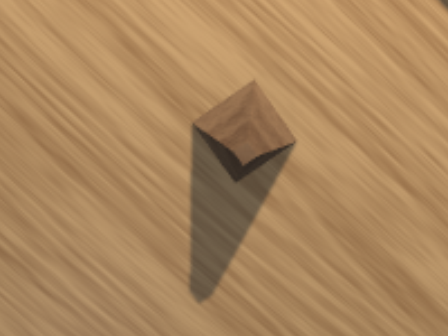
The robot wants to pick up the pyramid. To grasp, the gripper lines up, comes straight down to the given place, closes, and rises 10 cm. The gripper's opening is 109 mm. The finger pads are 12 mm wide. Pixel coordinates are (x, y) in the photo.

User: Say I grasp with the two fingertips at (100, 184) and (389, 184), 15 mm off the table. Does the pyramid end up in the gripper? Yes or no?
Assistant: No
